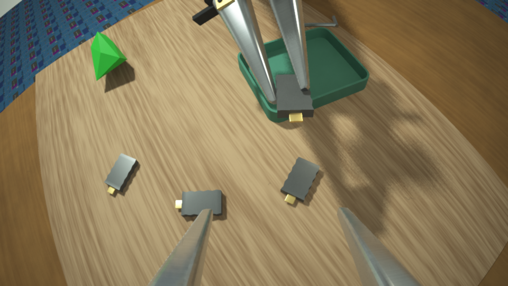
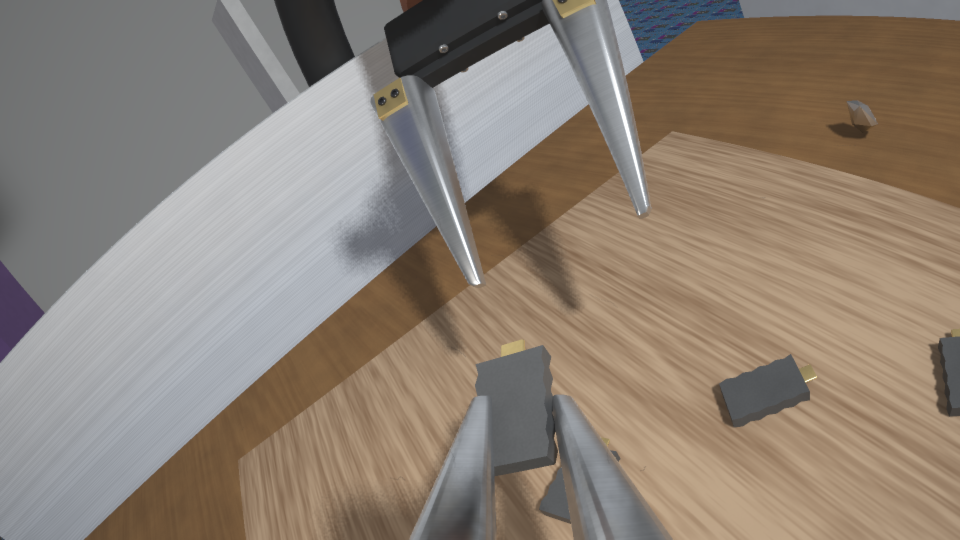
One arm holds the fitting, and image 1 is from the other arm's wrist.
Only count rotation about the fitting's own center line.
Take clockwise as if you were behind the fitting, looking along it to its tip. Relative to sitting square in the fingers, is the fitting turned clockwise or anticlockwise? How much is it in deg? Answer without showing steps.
27.5° anticlockwise
